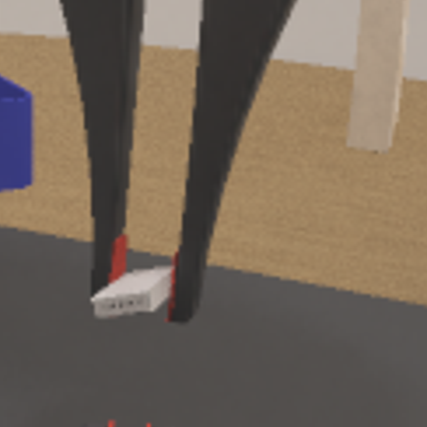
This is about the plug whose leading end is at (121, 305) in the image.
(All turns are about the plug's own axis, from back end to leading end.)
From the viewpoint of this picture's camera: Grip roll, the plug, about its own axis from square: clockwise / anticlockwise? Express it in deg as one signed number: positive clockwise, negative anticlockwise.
-19.1

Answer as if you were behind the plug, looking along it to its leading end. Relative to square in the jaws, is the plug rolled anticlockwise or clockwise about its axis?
Clockwise

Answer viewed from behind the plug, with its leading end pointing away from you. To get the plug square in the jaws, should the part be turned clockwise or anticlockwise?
Anticlockwise

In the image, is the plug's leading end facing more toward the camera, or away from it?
Toward

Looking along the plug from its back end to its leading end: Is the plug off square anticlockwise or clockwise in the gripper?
Clockwise
